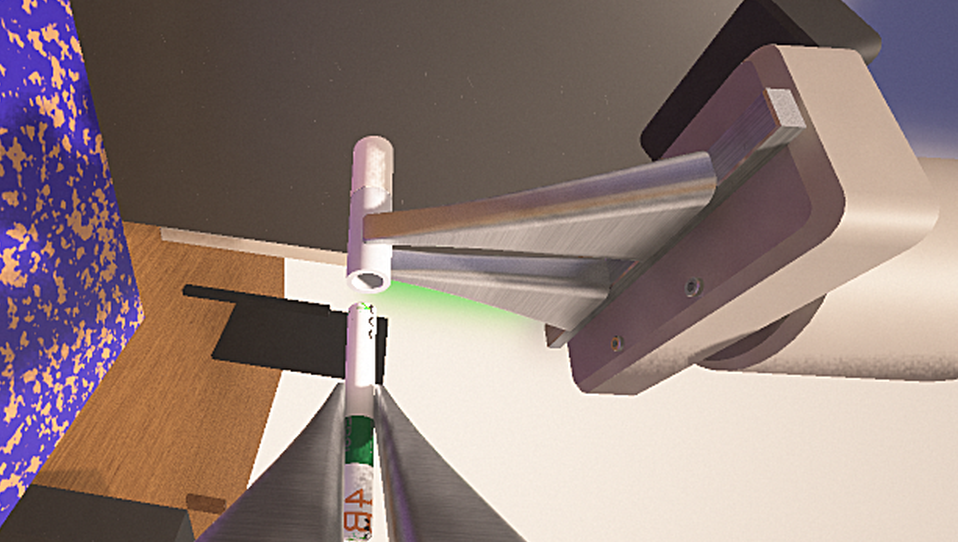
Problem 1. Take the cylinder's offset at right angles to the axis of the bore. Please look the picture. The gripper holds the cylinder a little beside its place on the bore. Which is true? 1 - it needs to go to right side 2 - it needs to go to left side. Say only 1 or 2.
1
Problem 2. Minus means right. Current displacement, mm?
1.4 mm
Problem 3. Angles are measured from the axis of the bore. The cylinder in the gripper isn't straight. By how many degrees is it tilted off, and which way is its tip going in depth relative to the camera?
4°, tip away from the camera
